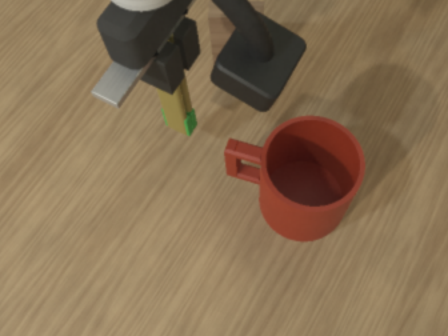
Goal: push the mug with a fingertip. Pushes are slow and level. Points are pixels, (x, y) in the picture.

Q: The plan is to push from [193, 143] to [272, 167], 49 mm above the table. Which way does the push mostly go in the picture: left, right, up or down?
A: right

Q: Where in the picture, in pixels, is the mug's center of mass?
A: [298, 182]

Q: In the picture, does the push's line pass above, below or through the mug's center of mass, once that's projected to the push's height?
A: Through it

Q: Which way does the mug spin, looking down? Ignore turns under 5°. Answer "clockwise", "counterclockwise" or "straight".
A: straight
